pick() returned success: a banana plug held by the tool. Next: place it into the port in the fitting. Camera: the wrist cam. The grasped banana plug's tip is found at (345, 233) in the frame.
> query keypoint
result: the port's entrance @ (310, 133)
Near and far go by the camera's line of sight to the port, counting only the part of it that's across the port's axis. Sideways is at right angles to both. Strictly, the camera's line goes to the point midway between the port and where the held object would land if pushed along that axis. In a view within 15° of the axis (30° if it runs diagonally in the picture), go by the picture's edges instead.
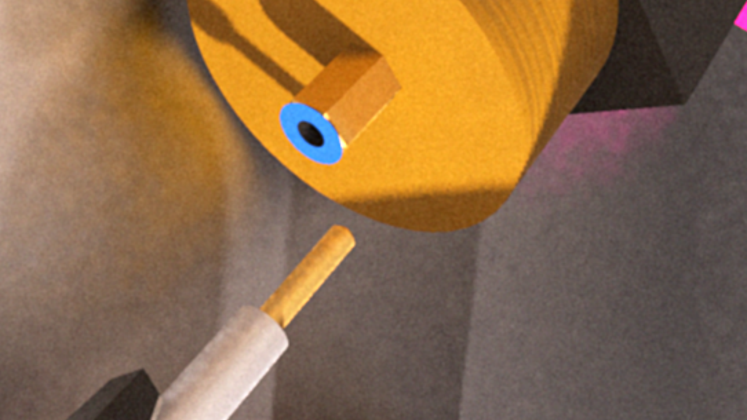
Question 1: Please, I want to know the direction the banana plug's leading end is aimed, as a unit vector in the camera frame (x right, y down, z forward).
[0.52, -0.57, 0.64]

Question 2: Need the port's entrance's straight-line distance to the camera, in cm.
12.7 cm

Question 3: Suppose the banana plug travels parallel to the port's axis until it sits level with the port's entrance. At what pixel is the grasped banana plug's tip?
(345, 232)

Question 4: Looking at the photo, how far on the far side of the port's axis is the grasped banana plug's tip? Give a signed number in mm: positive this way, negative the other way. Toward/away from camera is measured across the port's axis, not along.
+12.8

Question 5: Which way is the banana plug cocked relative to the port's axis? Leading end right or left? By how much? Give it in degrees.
0°
